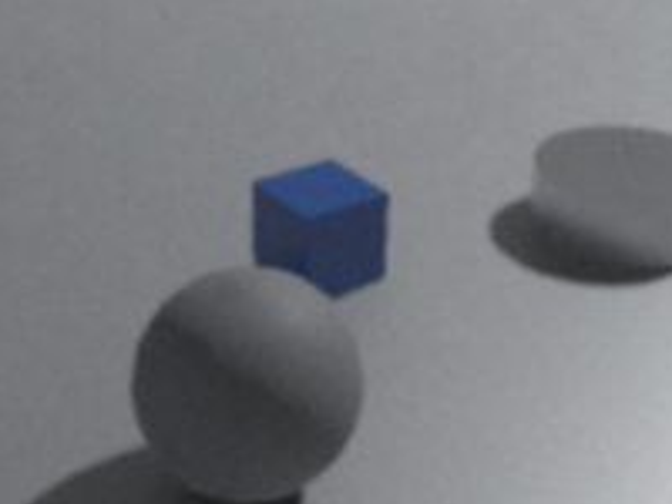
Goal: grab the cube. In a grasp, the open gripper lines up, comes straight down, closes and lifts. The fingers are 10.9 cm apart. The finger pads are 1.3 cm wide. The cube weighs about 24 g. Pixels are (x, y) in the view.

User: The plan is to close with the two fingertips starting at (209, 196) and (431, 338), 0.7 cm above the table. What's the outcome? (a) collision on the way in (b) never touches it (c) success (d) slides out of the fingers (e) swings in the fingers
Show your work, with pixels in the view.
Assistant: Way in: clear.
The fingers overlap it by 2.3 cm from their tips.
Width at the pads: 2.9 cm
Once gripped, the pads press on it head-on.
Weight: about 24 g
Center of mass: (319, 230), 0.5 cm horizontally from the middle of where it's gripped
The pads can hold that.
Answer: c
